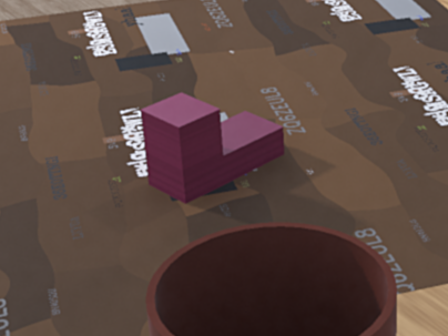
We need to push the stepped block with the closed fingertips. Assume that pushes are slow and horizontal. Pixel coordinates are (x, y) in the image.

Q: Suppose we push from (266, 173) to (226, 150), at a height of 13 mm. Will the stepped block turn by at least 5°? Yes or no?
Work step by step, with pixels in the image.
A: In the image, it goes mostly left.
The center of mass is at (204, 147). Projected to the push's height, it's at (204, 154).
The push's line passes above the center of mass.
Pushing left, above the center of mass, turns it counterclockwise.
Answer: Yes
